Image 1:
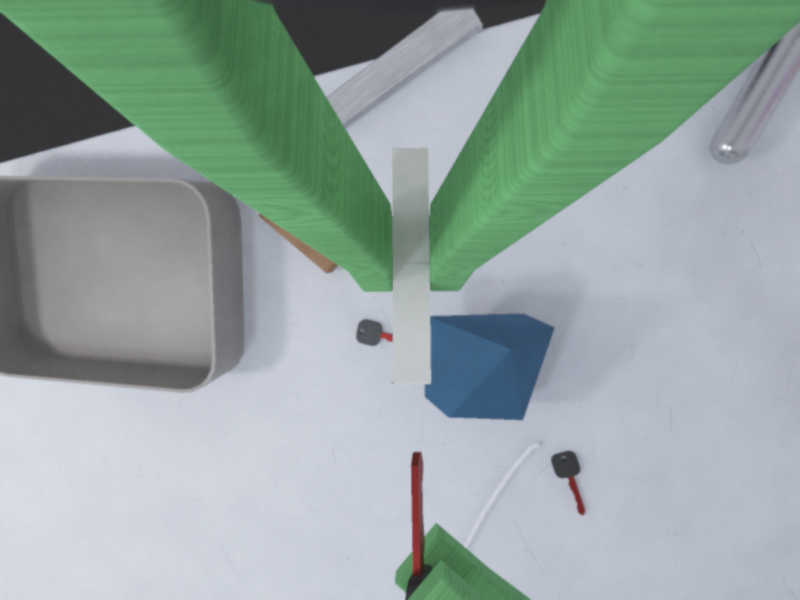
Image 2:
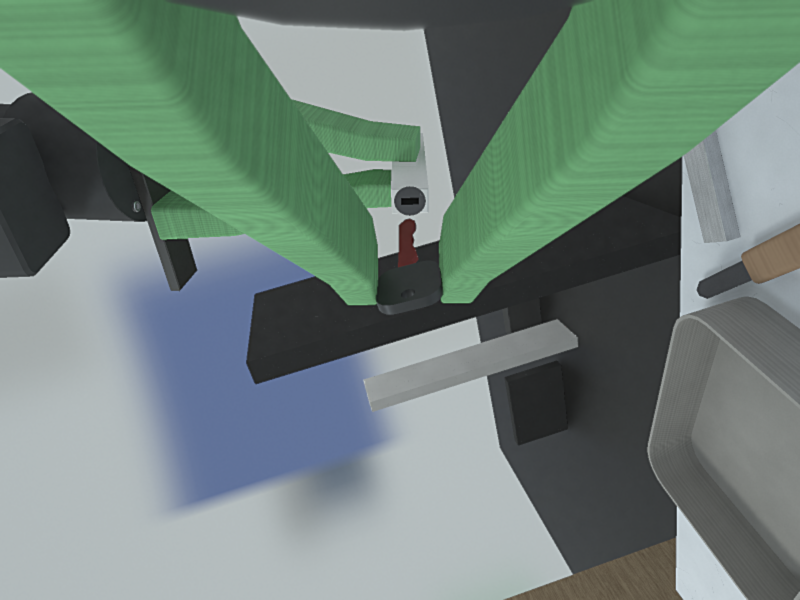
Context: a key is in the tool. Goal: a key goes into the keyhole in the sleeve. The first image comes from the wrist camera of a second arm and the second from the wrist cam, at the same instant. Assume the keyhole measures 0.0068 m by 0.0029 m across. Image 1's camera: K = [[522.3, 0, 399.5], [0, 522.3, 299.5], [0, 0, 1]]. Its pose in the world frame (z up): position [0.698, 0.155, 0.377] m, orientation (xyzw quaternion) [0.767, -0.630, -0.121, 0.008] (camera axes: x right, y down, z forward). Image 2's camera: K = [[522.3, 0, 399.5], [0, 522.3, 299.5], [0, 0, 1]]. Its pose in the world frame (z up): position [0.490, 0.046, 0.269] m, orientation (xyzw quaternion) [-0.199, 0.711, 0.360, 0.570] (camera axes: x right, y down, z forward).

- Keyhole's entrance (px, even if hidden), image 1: [412, 382]
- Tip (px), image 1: [417, 452]
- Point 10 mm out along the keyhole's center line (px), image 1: [412, 418]
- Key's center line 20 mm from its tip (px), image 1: [418, 526]
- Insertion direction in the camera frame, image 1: [-0.01, -1.00, 0.08]
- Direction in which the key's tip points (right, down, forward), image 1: [-0.02, -1.00, 0.08]
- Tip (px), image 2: [408, 221]
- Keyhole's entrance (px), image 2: [409, 201]
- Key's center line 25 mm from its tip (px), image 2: [408, 257]
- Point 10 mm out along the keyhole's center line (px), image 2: [410, 212]
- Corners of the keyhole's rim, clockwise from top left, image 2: [400, 197], [418, 197], [418, 204], [400, 204]
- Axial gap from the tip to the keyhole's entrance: 19 mm
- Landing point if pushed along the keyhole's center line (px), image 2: [407, 198]
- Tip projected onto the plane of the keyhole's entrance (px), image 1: [416, 382]

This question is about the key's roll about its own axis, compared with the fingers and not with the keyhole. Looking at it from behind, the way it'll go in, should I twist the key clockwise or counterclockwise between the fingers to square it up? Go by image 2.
clockwise

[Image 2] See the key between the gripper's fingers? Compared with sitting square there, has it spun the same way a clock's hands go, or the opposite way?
It has spun the opposite way to a clock's hands, by 15°.

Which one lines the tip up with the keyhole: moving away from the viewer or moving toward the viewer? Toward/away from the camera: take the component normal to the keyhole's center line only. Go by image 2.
Away

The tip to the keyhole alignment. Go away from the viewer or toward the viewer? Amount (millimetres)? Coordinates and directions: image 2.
Away, 1 mm

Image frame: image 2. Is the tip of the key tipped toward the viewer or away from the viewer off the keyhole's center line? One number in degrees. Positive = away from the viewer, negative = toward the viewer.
1

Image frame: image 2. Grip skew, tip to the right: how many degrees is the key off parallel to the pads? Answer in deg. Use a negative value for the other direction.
0

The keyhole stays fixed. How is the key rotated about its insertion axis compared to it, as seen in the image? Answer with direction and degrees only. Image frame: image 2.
counterclockwise 15 degrees

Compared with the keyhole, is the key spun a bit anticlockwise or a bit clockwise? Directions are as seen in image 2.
anticlockwise

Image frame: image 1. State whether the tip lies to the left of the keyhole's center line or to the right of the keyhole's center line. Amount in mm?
Right, 1 mm
